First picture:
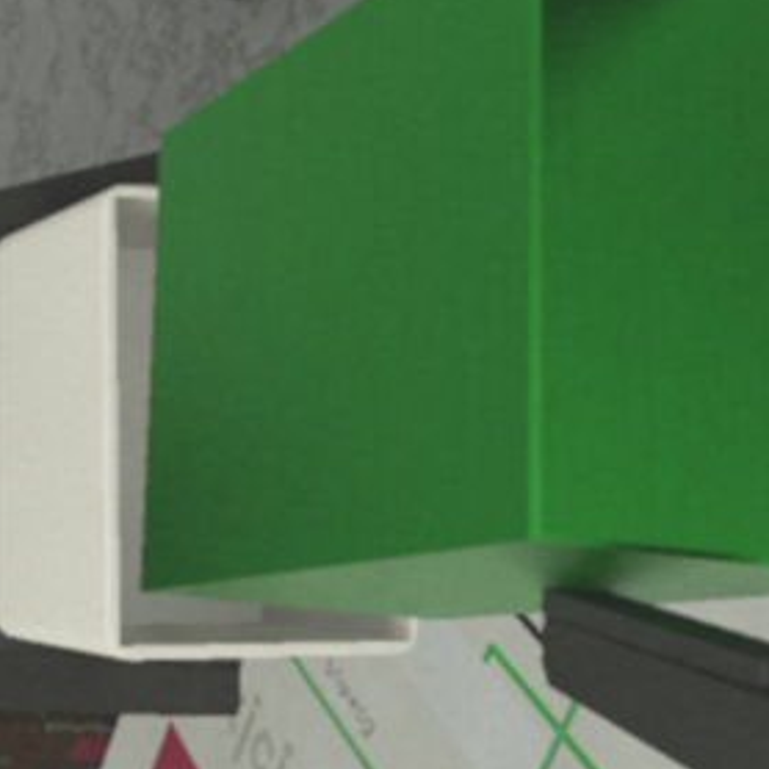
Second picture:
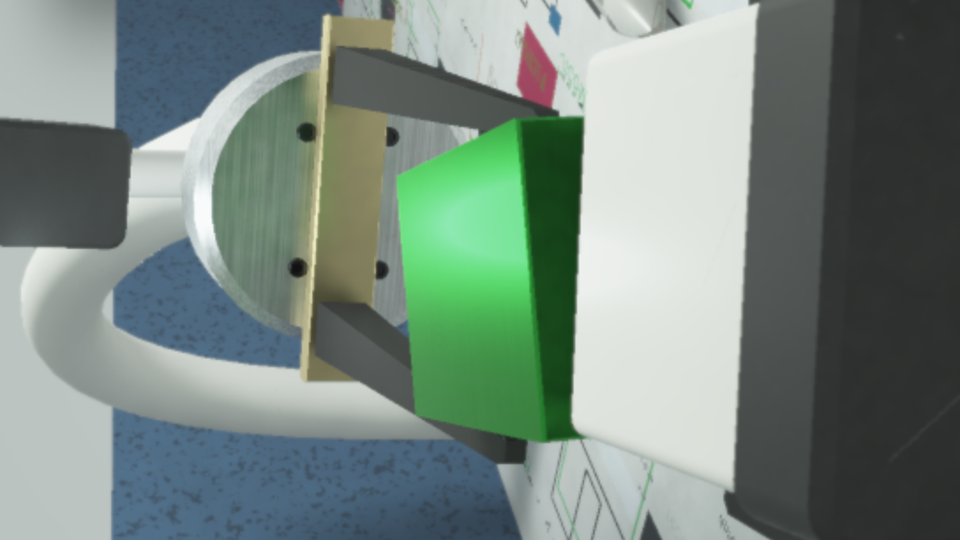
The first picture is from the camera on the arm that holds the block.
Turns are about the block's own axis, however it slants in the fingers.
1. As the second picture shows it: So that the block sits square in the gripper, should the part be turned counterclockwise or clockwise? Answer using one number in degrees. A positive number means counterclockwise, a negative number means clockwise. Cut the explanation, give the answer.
-6
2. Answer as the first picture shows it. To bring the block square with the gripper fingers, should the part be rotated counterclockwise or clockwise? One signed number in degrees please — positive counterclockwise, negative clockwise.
6
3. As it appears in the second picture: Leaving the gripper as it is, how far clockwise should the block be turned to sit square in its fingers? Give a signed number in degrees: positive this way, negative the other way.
6
